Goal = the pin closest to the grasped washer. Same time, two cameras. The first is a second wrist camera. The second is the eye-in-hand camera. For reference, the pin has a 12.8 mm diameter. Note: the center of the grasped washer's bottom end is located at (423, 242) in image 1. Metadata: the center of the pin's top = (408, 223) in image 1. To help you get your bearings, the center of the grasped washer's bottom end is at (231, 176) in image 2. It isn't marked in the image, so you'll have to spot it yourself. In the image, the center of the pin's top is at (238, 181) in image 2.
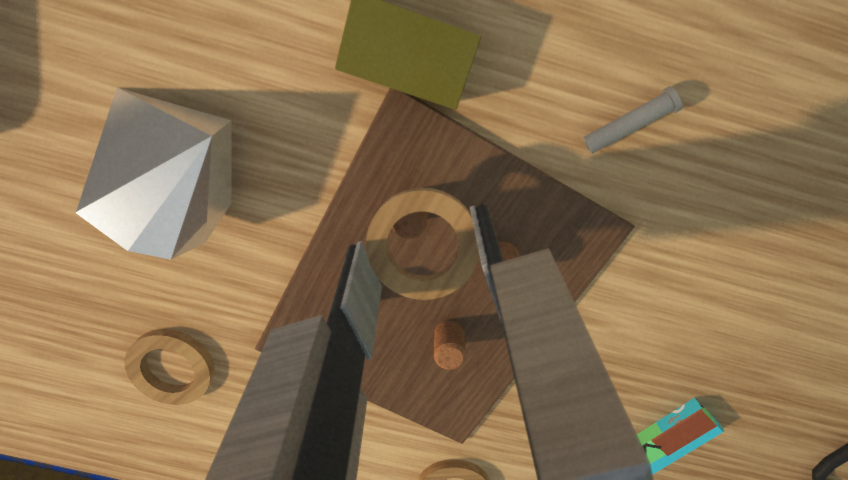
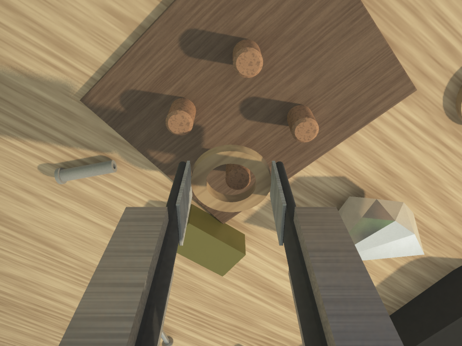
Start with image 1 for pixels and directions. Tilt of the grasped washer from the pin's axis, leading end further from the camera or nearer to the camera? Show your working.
If it were straight, the grasped washer would be seen about 23° from end-on
It's seen about 17° from end-on
Its rear end leans 23 - 17 = 6° nearer to the camera, so its leading end points further from the camera
Final answer: Further

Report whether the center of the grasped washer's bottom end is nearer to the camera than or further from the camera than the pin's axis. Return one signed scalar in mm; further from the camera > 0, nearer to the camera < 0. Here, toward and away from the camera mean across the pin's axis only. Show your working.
Image 1: leading end at (423, 242), pin at (408, 223)
Image 2: leading end at (231, 176), pin at (238, 181)
Let g be the gap along the axis, d the offset away from image 1's camera, and s the offset to the right in image 1
s ≈ 5.8 mm
In image 1 it looks 5.7 mm out along the axis: 0.36 g + 0.93 d - 0.04 s = 5.7
In image 2 it looks -2.2 mm out along the axis: 0.54 g - 0.75 d - 0.38 s = -2.2
Solving: g = 5.8 mm, d = 4.1 mm
Final answer: +4.1

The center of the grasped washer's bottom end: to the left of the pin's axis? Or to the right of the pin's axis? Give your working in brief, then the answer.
Leading end at (423, 242), pin at (408, 223)
Gap along the axis ≈ 5.7 mm
Pushed straight on, it lands at (423, 235)
Its miss has a component of 16.6 px to the right
Scale that way ≈ 2.85 px/mm
Offset = 16.6 / 2.85 = 5.8 mm
Final answer: Right

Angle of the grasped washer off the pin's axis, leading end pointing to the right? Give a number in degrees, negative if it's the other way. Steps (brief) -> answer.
Leading end at (423, 242)
10 mm back along its center line: (421, 250)
If it were straight, that would be at (422, 254)
The difference has a component of 1.6 px to the left
At about 3.09 px/mm, that's 1.6 / 3.09 = 0.5 mm
Its rear end leans asin(0.5 / 10) = 3° that way, so its leading end points to the right
Final answer: +3
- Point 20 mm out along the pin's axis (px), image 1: (405, 246)
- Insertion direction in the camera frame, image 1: [0.02, -0.39, 0.92]
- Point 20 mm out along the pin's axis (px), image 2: (238, 204)
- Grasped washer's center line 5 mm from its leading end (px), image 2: (231, 183)
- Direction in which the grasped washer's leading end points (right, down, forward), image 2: [0.00, -0.63, 0.78]
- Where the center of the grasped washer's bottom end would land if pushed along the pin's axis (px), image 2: (231, 170)
